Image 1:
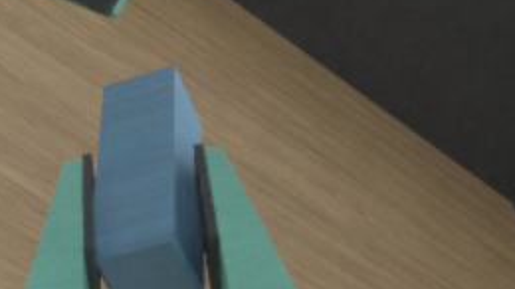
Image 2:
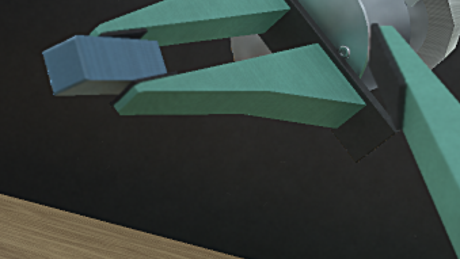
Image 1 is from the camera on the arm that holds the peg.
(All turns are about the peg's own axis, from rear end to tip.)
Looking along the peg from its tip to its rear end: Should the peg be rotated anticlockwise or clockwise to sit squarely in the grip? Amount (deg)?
17° anticlockwise

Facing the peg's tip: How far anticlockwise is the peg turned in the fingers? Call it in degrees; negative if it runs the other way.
-17

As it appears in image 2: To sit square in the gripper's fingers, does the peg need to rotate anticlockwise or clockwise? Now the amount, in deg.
17° anticlockwise

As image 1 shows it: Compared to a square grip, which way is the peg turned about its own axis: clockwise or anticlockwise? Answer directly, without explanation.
Anticlockwise
